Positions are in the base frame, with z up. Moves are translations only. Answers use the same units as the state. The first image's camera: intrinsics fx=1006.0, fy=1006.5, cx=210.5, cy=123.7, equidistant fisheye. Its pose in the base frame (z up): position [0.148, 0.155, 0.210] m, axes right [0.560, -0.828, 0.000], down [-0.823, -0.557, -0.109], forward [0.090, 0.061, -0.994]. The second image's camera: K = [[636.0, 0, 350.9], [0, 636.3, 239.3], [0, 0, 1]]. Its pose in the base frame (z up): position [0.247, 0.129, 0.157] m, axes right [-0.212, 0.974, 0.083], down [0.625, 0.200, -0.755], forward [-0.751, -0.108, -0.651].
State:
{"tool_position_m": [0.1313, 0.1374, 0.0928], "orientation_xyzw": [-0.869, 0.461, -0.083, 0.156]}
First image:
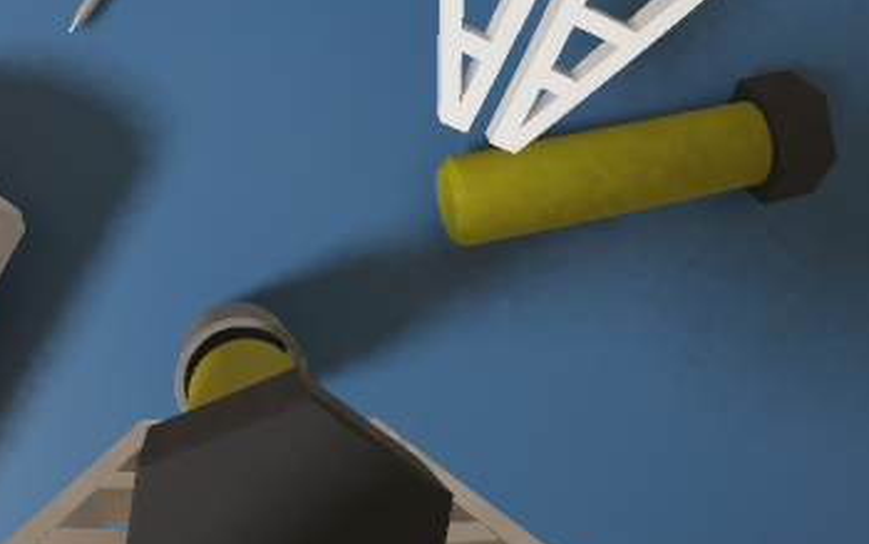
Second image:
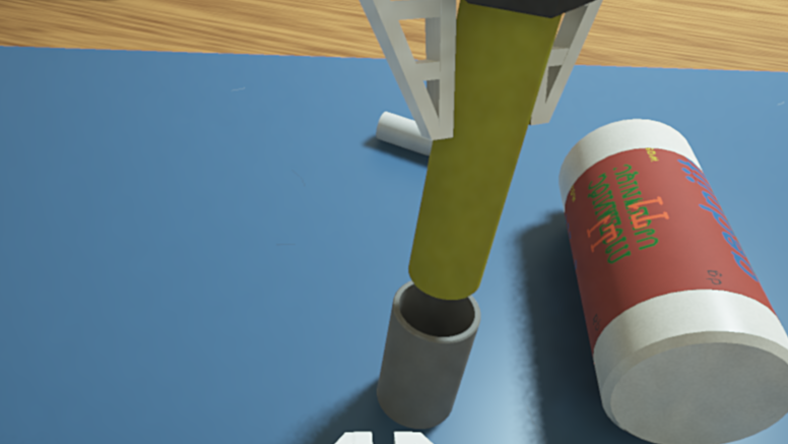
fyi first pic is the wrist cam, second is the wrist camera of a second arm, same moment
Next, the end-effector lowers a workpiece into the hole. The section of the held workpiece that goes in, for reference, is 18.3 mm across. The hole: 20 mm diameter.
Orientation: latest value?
[-0.869, 0.461, -0.083, 0.156]
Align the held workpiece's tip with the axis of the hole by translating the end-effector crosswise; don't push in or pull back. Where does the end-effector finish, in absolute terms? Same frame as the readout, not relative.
[0.1312, 0.1376, 0.0928]
